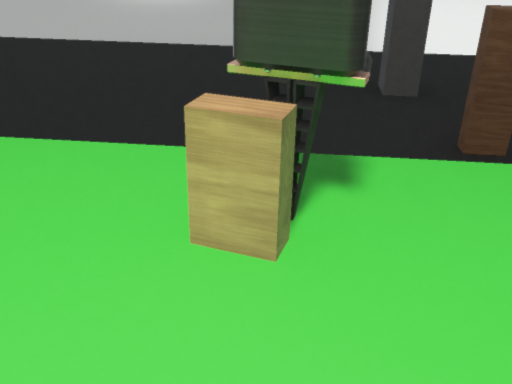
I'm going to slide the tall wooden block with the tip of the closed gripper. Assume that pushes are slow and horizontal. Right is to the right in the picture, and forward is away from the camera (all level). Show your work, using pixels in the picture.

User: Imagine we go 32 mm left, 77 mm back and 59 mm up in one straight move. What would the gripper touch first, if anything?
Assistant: Path of the gripper's tip: (289, 217) to (247, 195)
Height above the table: 4 mm to 63 mm
After 15 mm, a finger hits the tall wooden block at (269, 101).
Answer: The tall wooden block
